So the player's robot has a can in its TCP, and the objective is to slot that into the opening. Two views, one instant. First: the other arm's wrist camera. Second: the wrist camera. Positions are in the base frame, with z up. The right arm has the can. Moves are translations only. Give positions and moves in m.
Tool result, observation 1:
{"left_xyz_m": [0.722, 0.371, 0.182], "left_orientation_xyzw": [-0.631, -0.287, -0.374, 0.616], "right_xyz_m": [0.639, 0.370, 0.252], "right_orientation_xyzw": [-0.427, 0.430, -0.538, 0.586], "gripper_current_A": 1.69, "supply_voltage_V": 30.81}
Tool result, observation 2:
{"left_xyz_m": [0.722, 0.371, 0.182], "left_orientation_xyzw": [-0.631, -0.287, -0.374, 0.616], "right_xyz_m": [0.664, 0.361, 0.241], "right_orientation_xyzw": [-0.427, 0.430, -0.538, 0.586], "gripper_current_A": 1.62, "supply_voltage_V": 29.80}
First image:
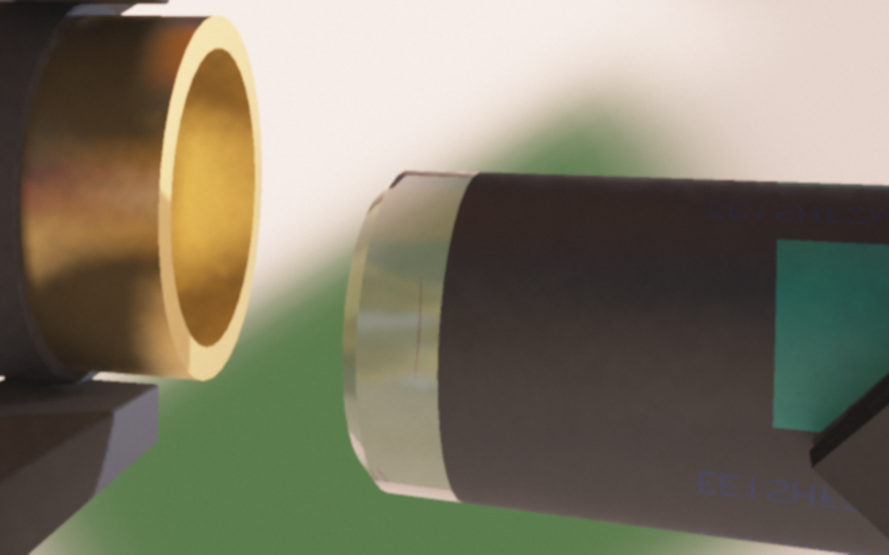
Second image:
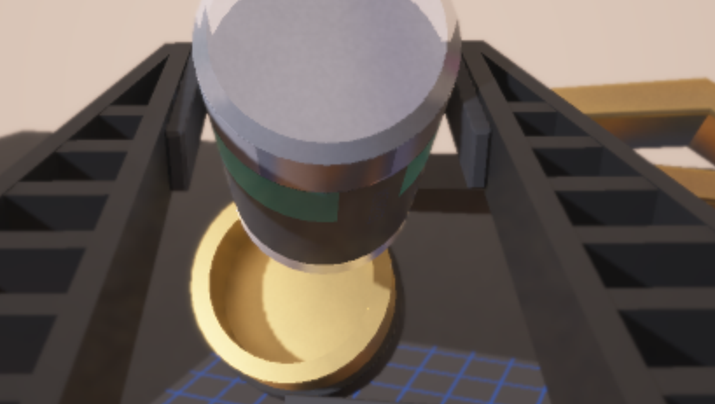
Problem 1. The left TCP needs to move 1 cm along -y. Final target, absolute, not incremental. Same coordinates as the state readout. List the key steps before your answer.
Now at [0.722, 0.371, 0.182]
Move by [0.000, -0.010, 0.000]
x: 0.722 + 0.000 = 0.722
y: 0.371 - 0.010 = 0.361
z: 0.182 + 0.000 = 0.182
So: [0.722, 0.361, 0.182]
